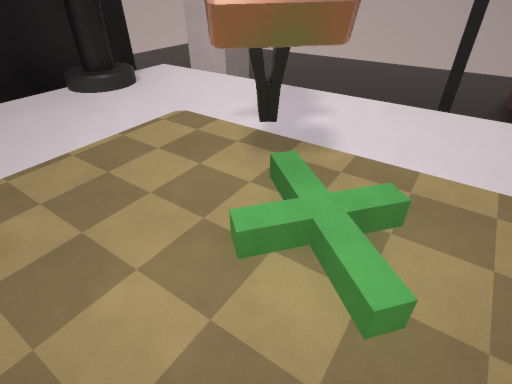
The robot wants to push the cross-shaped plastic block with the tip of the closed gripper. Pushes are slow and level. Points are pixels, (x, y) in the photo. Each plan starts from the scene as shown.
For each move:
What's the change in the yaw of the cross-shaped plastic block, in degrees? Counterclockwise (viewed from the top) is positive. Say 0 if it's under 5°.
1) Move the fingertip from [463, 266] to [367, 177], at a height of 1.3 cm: 36
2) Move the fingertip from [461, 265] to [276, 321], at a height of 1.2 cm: -42
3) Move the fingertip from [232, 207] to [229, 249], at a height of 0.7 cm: 23
